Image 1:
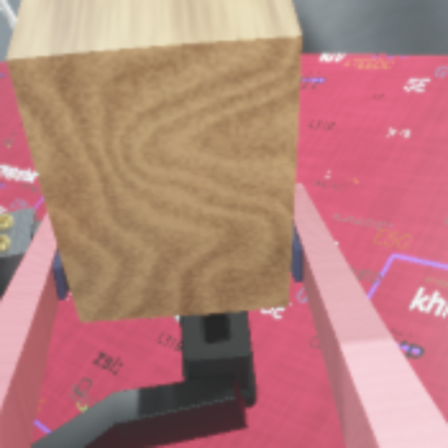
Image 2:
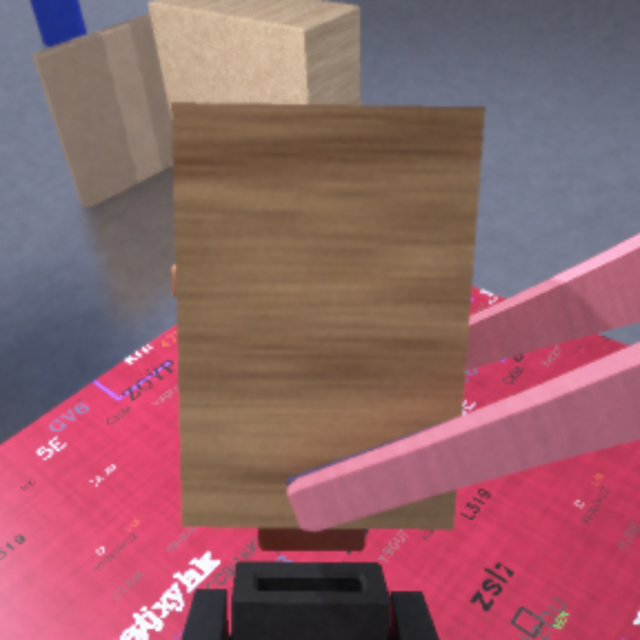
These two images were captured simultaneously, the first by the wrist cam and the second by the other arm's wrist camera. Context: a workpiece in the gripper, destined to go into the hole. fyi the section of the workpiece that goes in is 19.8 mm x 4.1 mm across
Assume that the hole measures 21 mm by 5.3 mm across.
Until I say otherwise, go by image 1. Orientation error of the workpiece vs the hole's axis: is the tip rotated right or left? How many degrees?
0 deg
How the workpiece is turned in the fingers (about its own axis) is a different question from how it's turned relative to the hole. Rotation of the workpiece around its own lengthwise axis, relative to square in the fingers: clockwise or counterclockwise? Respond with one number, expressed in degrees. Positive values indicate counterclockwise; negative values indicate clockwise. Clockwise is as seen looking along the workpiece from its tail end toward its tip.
0
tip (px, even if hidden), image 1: [184, 275]
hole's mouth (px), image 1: [213, 303]
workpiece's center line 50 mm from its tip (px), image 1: [165, 98]
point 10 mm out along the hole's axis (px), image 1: [211, 277]
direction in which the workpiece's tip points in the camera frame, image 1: [0.04, 0.71, 0.70]
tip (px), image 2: [311, 545]
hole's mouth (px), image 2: [309, 581]
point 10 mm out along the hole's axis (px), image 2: [310, 535]
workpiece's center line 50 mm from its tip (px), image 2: [317, 278]
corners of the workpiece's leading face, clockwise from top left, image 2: [261, 540], [360, 541], [362, 551], [260, 550]
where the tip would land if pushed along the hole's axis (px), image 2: [310, 598]
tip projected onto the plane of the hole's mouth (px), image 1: [187, 304]
